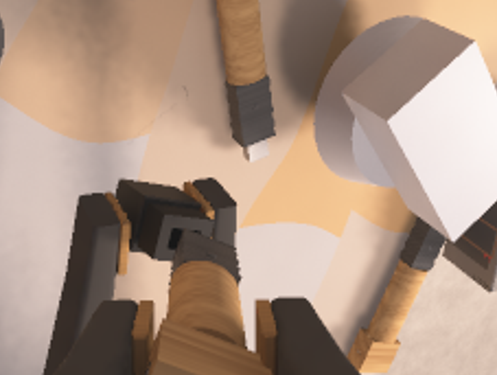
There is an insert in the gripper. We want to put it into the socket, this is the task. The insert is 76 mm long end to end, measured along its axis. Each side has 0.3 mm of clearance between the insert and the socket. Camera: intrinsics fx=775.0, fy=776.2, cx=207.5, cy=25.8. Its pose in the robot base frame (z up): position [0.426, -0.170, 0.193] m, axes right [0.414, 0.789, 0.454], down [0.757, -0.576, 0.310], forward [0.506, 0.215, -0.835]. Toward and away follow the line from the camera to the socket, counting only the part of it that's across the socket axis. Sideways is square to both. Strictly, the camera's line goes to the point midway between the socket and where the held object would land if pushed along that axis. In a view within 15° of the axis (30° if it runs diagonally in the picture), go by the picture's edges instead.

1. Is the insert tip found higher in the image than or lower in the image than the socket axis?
Higher
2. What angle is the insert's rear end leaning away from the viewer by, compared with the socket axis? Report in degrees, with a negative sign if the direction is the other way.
-27
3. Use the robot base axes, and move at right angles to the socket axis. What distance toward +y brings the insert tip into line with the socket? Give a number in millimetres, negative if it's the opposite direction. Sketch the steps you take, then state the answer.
Move toward the bottom of the picture ≈ 1.7 mm, along [0.24, -0.95, 0.18]
Move away from the viewer ≈ -1.6 mm, along [0.96, 0.27, 0.12]
y: 1.7 × -0.95 + -1.6 × 0.27 = -2.0 mm
So: -2.0
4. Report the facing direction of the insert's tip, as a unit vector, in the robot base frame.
[0.51, 0.20, -0.84]
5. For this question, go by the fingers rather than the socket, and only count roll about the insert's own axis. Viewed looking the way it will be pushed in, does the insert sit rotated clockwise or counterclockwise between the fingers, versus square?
clockwise
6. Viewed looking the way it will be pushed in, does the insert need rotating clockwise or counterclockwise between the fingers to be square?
counterclockwise
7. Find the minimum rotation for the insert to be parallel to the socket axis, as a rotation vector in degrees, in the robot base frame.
[-19, 22, -6]
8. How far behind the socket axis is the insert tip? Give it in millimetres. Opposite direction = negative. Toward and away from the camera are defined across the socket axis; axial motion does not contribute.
1.6
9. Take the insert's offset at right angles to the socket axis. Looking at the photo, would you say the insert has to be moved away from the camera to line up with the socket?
No
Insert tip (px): [204, 244]
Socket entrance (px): [184, 239]
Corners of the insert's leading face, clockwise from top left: [192, 230], [222, 241], [216, 259], [185, 247]
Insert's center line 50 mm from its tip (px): [205, 332]
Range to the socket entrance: 18.2 cm
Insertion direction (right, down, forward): [-0.49, -0.10, 0.87]
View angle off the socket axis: 35°
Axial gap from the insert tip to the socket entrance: 5.0 mm
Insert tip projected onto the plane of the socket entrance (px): [193, 237]
